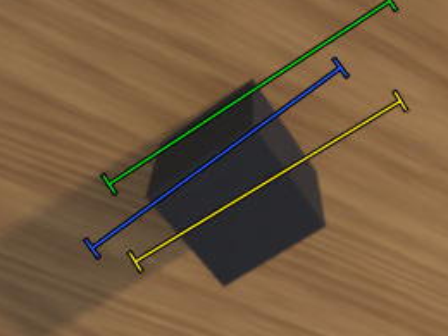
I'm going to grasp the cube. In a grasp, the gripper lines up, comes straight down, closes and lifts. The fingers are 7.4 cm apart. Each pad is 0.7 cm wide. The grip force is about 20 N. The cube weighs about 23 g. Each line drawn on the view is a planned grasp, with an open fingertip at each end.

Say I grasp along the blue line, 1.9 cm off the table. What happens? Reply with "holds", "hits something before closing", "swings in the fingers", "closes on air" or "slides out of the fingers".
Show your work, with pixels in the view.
Open fingertips: [91, 248] and [340, 67]
Way in: clear.
The fingers overlap it by 1.0 cm from their tips.
Width at the pads: 2.8 cm
Once gripped, the pads press on it head-on.
Weight: about 23 g
Center of mass: [238, 183], 1.0 cm horizontally from the middle of where it's gripped
The pads can hold that.
Answer: holds
